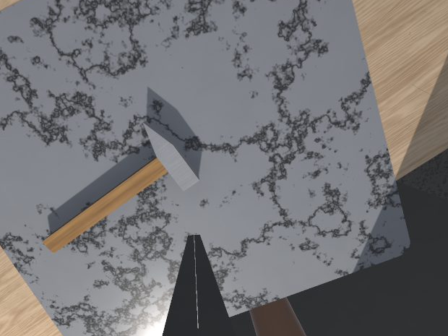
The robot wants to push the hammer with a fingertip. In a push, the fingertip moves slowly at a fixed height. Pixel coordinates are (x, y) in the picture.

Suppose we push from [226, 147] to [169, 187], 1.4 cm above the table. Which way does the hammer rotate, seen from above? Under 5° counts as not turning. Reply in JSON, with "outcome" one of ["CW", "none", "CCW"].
{"outcome": "CW"}
